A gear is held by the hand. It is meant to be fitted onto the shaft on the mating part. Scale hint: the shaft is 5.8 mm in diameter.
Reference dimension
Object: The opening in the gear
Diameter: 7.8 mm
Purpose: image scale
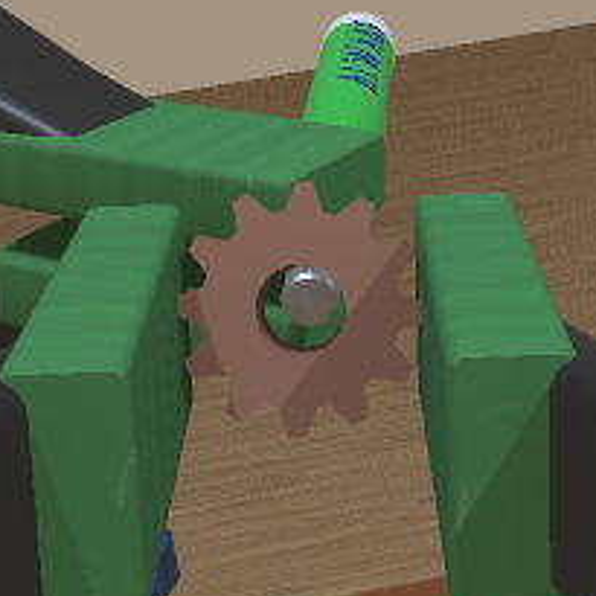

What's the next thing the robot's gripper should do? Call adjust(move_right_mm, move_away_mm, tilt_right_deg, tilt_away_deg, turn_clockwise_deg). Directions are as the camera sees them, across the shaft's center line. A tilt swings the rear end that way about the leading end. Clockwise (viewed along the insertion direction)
adjust(0.3, 1.5, 1, 22, 0)
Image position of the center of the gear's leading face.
(305, 305)
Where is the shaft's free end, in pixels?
(309, 301)
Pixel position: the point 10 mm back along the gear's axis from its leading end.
(302, 307)
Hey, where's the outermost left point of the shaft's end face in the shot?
(285, 296)
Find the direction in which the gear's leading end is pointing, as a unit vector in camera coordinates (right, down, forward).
[-0.02, 0.07, 1.00]
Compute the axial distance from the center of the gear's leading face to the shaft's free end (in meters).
0.0049
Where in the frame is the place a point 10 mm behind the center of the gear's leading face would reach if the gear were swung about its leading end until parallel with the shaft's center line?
(296, 348)
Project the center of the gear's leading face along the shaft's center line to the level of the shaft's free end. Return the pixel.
(309, 287)
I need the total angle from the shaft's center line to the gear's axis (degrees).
22
